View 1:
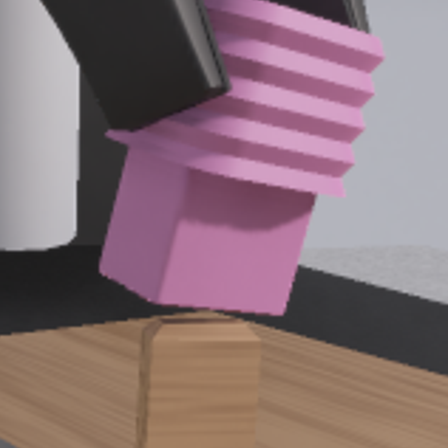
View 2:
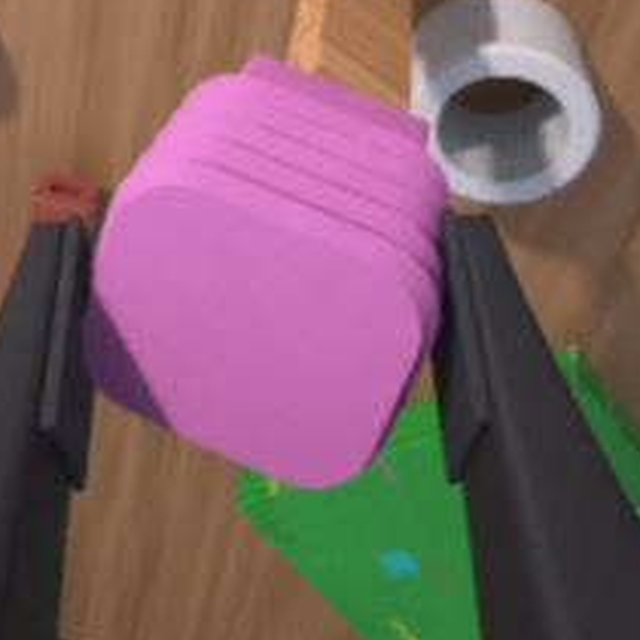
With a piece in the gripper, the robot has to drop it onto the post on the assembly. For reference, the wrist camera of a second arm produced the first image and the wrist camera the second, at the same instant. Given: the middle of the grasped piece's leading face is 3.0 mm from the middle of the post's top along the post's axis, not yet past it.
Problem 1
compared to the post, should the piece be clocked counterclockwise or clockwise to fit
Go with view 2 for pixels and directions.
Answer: clockwise
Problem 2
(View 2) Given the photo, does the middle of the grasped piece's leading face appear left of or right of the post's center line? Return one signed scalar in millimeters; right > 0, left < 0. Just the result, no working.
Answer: -2.6
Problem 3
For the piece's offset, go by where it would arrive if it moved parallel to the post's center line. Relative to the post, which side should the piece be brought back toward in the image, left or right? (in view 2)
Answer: Right
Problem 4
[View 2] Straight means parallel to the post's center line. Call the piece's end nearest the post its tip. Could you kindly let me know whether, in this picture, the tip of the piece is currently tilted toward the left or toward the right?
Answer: The tip is tilted toward the right.
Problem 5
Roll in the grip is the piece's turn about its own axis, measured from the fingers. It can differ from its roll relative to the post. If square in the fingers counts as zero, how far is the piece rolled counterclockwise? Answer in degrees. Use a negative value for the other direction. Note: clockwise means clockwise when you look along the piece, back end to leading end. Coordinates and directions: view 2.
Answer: -19
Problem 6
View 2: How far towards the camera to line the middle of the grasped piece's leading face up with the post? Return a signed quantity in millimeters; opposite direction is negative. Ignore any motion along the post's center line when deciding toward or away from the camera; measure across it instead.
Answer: +4.5
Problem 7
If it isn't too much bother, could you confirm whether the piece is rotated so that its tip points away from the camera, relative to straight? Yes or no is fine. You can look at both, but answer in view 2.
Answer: Yes
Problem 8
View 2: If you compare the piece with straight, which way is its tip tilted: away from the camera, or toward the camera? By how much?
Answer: Away from the camera, 9 degrees
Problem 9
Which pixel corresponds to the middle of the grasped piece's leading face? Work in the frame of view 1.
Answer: [191, 293]
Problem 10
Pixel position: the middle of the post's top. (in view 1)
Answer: [201, 321]
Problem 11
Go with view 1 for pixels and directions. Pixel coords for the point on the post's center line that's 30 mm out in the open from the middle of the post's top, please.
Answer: [214, 109]
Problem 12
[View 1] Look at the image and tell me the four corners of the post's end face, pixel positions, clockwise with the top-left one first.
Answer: [157, 318], [238, 318], [245, 324], [163, 324]
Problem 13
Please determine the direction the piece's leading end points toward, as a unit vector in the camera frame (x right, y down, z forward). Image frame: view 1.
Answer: [-0.24, 0.96, 0.16]
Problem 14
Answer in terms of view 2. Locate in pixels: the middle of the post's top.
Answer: [347, 97]
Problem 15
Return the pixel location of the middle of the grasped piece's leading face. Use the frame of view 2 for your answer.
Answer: [322, 137]
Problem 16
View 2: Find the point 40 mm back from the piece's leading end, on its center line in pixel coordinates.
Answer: [245, 328]
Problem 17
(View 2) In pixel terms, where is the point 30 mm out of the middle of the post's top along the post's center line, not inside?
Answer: [330, 260]
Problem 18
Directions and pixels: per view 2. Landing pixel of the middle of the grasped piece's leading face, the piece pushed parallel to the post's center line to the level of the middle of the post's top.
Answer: [324, 123]
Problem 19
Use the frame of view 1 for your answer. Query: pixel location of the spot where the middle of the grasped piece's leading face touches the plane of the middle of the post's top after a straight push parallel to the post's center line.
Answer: [189, 313]
